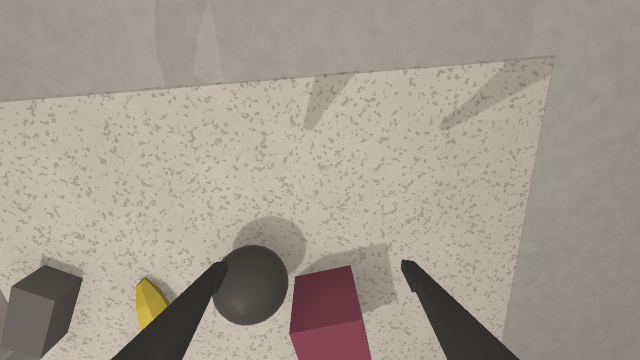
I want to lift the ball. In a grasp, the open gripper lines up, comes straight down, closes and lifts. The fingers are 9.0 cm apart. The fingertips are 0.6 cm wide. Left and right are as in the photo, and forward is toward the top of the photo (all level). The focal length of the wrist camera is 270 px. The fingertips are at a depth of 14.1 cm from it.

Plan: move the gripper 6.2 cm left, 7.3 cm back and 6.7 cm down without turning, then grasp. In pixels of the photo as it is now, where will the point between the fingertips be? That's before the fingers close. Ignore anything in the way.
(241, 289)

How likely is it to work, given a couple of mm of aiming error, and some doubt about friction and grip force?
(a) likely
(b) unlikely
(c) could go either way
a
